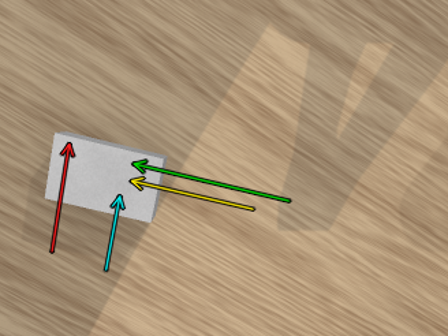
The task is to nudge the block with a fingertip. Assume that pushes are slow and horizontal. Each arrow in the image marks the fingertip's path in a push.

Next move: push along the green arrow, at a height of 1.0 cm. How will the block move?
It slides, and turns counterclockwise by about 20° (seen from above).
